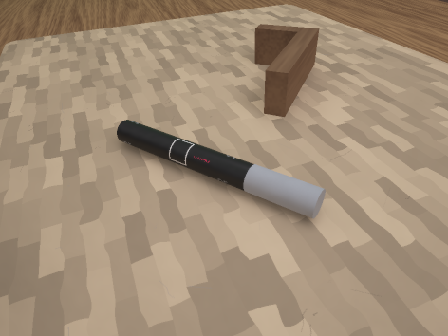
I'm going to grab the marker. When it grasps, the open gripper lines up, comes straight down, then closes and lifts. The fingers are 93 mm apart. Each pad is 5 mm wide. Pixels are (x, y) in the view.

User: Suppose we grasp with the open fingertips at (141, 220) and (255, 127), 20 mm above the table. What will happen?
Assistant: The fingers miss it, and close on air.
